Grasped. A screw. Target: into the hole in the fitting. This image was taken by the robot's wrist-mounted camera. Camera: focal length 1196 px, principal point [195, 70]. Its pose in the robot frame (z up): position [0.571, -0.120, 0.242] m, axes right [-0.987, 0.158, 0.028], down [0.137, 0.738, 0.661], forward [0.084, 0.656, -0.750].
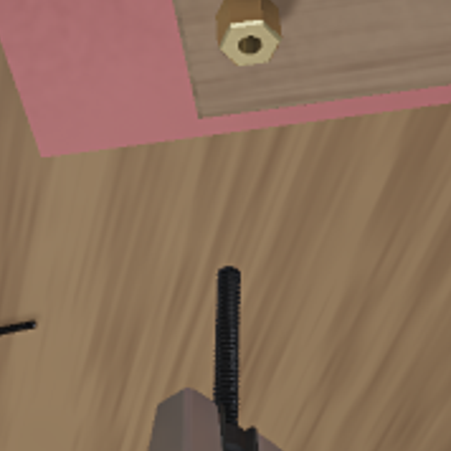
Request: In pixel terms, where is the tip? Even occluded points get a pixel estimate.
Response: [228, 272]
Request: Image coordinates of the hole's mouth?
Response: [250, 45]
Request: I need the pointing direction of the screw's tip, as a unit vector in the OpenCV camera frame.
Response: [0.04, -0.70, 0.71]
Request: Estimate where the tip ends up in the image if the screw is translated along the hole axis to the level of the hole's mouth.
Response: [217, 88]
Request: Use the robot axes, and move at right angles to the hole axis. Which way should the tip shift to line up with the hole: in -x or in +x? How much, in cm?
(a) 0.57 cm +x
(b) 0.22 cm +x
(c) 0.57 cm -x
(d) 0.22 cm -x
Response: c
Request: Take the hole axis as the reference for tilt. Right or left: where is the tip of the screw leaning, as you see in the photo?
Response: right
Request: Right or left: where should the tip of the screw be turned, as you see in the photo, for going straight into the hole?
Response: left
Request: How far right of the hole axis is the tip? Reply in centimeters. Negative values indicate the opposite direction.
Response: -0.51
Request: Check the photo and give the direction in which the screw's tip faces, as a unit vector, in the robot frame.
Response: [-0.07, -0.04, -1.00]
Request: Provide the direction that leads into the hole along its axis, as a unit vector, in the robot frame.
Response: [0.00, 0.00, -1.00]
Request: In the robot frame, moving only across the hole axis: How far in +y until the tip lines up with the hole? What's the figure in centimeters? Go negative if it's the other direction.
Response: -0.72
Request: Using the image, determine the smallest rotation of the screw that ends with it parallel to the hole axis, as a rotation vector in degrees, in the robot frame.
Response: [2, -4, 0]
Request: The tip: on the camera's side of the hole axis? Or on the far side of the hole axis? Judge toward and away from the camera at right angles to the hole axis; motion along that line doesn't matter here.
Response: far side
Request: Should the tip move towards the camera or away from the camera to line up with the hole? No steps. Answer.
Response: towards
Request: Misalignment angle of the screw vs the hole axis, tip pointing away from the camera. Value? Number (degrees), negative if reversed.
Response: -3
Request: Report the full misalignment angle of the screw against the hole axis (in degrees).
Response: 5°
